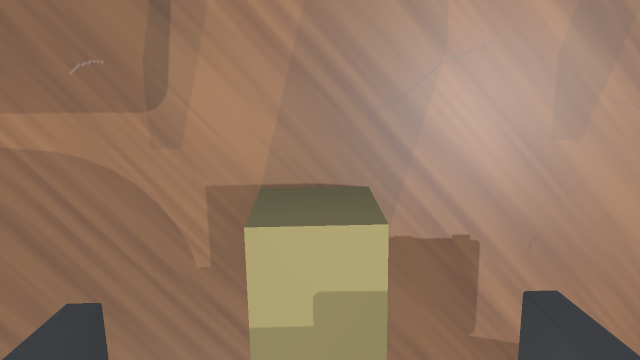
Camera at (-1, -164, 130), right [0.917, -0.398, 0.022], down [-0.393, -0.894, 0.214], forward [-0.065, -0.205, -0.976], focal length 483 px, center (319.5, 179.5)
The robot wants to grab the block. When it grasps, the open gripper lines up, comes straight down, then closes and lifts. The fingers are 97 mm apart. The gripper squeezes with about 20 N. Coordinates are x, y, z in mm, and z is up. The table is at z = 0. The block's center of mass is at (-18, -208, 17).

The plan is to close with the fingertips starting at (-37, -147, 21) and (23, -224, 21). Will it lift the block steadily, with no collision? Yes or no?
No
